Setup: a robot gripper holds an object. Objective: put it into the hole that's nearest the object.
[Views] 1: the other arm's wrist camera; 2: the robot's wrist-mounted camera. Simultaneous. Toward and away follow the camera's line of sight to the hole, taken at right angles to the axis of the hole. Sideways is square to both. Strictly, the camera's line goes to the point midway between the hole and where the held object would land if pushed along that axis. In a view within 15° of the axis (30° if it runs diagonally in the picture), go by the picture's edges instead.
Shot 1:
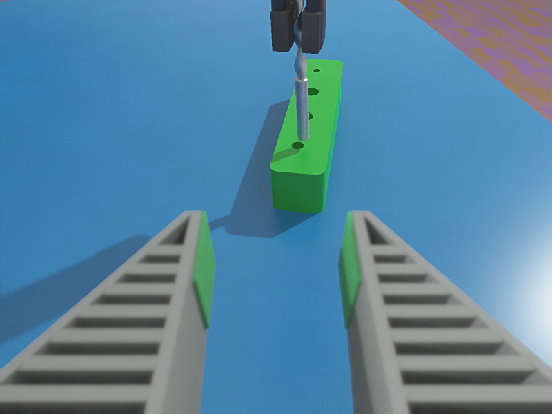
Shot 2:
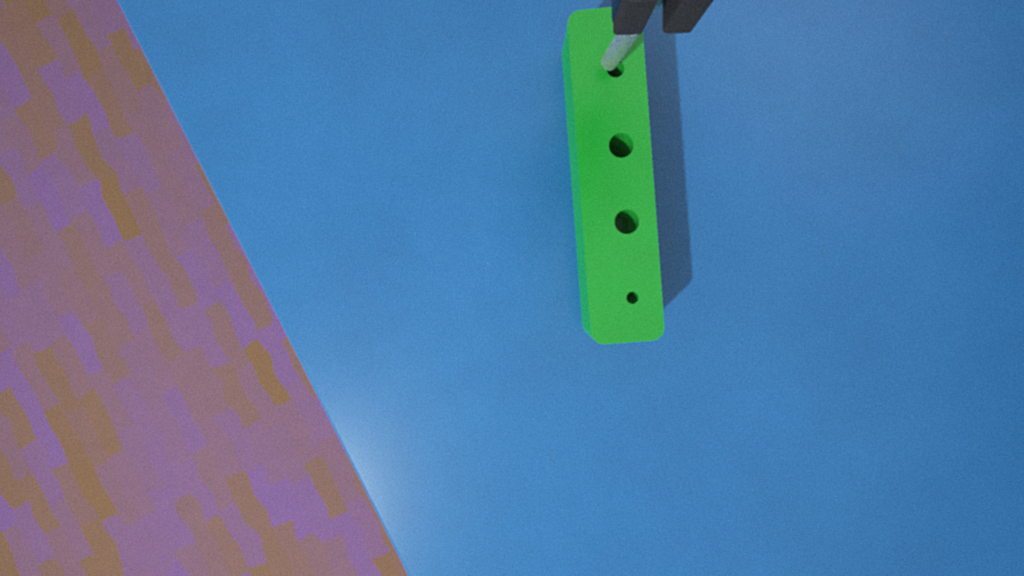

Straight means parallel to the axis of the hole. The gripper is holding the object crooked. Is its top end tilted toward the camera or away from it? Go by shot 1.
away

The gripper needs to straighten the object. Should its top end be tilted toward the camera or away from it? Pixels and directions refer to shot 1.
toward

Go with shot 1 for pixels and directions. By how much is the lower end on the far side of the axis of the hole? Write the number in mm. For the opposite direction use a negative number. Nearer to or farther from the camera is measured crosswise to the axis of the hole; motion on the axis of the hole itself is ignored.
-1.2

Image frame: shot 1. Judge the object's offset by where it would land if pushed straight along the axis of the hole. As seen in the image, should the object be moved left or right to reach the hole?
Left

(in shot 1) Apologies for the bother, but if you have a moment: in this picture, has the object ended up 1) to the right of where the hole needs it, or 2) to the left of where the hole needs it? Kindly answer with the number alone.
1

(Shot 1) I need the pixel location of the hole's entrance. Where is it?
(297,145)

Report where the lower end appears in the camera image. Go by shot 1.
(303,139)

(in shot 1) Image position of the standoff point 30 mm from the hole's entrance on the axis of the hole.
(296,101)

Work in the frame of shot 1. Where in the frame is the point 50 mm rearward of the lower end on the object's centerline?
(300,55)

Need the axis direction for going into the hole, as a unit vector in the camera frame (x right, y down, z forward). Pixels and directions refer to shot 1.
[0.04, 0.74, 0.68]

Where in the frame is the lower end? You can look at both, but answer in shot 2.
(609,62)

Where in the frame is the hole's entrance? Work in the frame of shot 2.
(615,68)

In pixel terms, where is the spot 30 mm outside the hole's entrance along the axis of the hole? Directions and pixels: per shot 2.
(631,34)

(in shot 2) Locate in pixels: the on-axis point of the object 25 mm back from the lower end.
(624,38)

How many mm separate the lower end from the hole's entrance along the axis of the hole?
5.4 mm

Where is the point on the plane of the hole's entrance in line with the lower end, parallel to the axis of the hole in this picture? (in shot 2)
(606,67)

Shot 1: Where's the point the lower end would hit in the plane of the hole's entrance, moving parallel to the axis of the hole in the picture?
(303,146)
